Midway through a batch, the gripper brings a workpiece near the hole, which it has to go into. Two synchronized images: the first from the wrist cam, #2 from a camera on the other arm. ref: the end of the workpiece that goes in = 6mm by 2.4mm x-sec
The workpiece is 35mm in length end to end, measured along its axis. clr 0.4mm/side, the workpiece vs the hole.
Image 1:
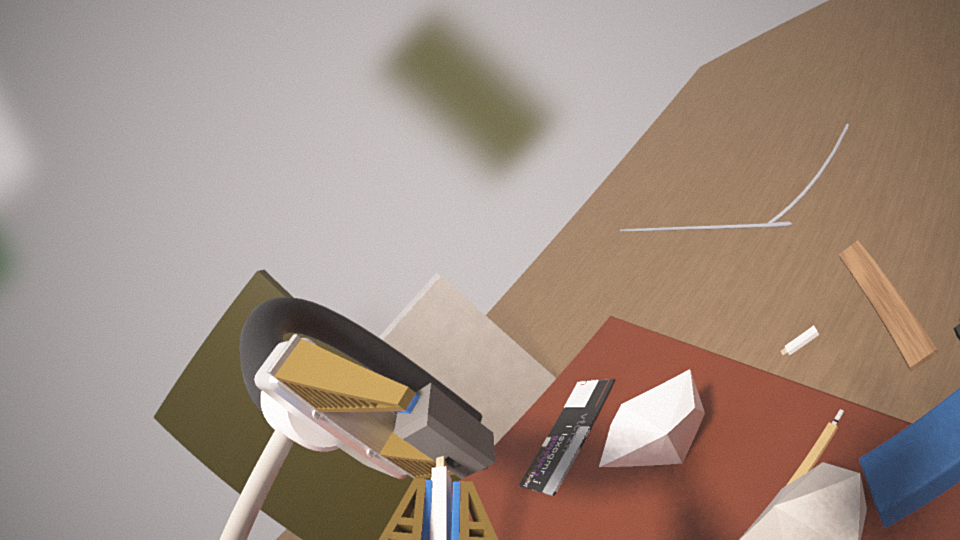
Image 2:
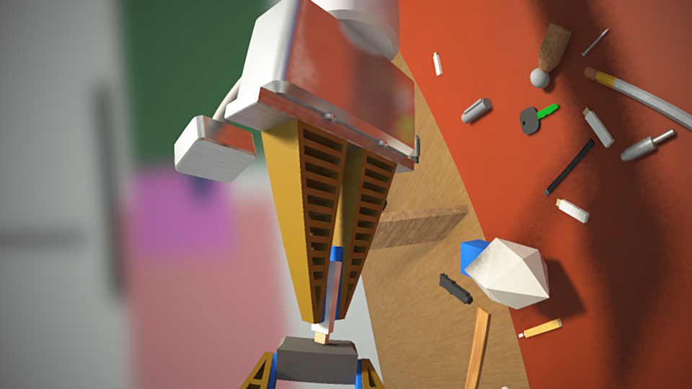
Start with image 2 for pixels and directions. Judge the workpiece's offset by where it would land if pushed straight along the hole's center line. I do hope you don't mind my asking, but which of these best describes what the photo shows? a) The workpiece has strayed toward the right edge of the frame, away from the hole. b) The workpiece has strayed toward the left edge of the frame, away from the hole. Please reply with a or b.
b
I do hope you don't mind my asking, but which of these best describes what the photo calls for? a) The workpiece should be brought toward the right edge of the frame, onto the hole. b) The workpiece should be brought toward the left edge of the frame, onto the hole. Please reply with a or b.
a
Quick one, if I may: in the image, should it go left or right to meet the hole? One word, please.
right
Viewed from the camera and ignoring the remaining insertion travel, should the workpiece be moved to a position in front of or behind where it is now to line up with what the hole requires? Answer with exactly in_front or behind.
behind
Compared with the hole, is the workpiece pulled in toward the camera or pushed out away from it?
Pulled in
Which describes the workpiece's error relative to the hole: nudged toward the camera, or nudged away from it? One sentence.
It's nudged toward the camera.
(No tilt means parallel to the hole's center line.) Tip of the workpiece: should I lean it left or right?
Right.
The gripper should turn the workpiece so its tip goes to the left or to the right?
So the tip goes to the right.
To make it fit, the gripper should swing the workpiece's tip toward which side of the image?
Right
